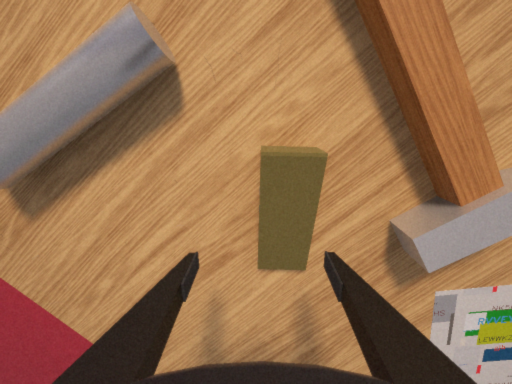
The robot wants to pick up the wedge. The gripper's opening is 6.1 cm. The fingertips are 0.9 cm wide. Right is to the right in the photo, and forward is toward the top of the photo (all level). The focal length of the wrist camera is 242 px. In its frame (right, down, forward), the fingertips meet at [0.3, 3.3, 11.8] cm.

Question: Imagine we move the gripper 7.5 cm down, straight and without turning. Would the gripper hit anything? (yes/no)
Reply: yes

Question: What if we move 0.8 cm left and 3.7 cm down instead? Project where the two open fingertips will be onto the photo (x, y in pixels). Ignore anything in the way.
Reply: [200, 226] and [297, 225]

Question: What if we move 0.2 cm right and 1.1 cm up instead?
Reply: [197, 273] and [334, 273]

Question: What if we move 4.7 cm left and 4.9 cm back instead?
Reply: [121, 335] and [231, 335]
